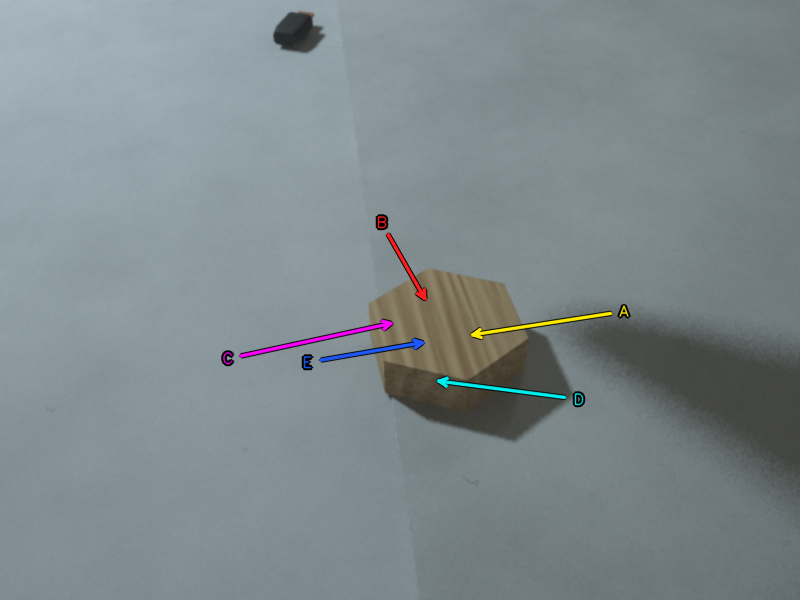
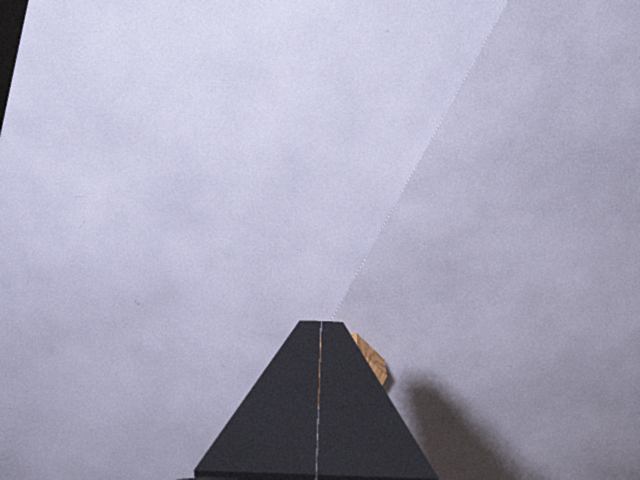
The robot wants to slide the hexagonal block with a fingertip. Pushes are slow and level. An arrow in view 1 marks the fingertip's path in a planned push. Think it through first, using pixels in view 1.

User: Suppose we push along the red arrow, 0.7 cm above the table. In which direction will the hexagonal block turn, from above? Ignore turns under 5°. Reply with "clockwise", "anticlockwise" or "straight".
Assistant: Center of mass: (446, 336)
Path: (388, 234) to (424, 298)
The line of the push goes through the center of mass.
That leaves almost no lever to turn it.
Answer: straight
